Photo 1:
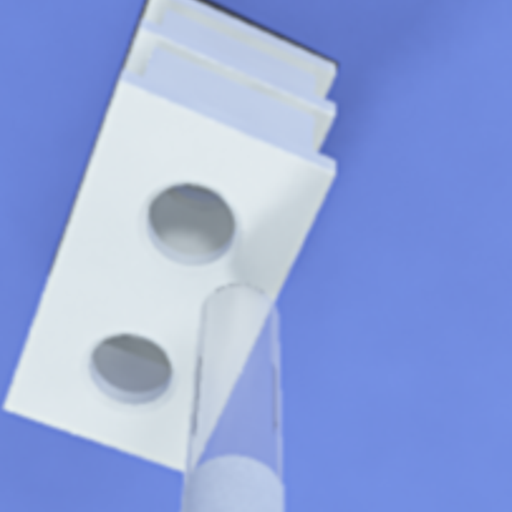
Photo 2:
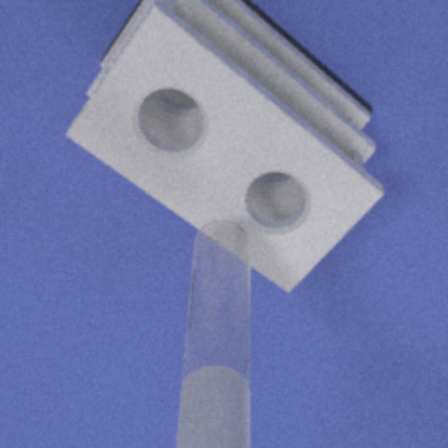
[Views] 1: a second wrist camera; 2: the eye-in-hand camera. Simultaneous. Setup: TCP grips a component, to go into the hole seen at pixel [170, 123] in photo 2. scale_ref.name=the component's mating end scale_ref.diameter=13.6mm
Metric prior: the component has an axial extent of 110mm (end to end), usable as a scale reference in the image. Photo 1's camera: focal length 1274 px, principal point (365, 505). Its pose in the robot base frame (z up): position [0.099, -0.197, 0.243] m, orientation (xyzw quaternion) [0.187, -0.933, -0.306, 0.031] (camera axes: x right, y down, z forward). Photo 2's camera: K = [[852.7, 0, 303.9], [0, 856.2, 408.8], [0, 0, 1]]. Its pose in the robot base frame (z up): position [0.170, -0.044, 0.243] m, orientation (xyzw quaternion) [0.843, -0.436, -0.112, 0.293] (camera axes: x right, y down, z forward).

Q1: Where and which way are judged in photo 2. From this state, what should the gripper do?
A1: Tilt the component's rear end 3° left and 3° toward the camera, pivoting on its leading end. Shift the component 17 mm left and 22 mm toward the camera. Then slide it straight in.

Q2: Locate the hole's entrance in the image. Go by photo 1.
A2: (129, 373)

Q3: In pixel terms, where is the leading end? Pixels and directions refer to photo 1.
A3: (238, 317)

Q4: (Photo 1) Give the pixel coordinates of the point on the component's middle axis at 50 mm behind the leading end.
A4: (233, 480)

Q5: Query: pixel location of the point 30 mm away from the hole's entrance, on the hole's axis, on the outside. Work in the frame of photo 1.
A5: (107, 468)

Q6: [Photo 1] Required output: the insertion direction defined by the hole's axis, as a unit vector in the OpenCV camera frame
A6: [-0.02, -0.61, 0.79]

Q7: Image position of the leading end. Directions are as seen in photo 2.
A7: (222, 242)

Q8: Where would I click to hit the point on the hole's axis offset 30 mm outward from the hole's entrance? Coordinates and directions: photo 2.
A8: (154, 179)

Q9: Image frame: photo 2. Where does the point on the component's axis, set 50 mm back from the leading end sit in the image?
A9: (216, 377)

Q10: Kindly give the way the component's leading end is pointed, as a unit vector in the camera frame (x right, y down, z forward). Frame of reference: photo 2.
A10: [-0.05, -0.69, 0.72]

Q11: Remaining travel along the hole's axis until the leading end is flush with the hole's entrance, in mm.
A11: 11 mm

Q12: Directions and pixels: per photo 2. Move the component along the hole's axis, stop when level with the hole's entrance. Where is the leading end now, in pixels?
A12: (224, 221)

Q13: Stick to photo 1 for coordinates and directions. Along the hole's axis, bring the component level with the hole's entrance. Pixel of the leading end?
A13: (242, 287)

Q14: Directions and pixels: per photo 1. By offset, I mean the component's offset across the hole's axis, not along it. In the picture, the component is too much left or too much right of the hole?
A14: Too much right
